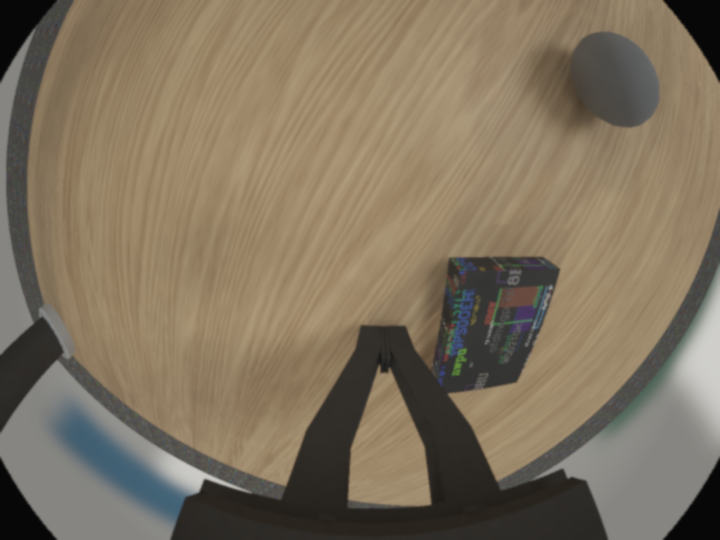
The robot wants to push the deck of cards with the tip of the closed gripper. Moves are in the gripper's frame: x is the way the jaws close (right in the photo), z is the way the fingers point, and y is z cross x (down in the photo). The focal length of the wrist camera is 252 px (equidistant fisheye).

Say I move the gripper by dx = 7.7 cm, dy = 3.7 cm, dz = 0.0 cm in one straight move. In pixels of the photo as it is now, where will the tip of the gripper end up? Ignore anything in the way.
[491, 372]

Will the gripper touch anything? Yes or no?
Yes

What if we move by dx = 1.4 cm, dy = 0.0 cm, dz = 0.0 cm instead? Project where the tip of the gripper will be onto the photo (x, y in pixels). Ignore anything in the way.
[408, 333]

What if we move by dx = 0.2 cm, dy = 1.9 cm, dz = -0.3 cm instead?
[384, 362]
